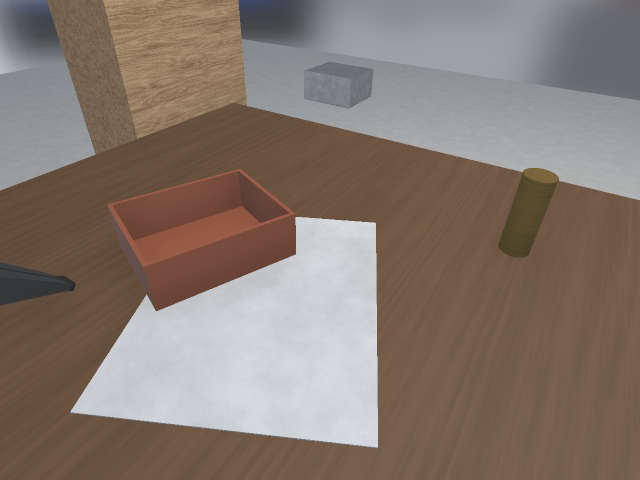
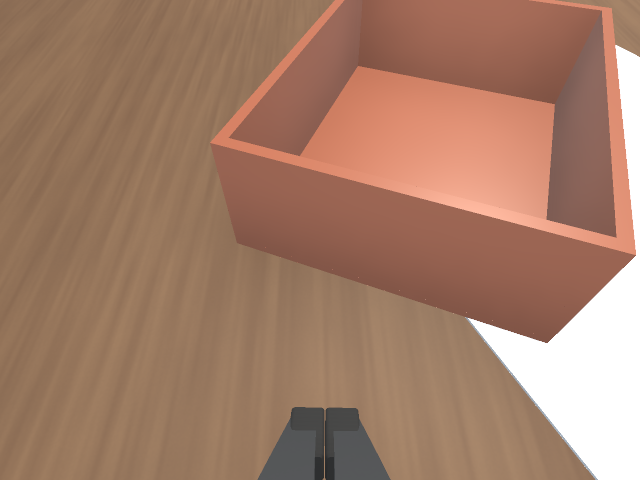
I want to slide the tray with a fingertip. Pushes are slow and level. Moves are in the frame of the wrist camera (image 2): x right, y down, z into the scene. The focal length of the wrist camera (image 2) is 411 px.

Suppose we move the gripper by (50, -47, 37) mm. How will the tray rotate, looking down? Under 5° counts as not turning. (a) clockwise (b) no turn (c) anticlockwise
c

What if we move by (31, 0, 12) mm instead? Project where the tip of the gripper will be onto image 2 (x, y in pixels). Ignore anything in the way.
(432, 400)
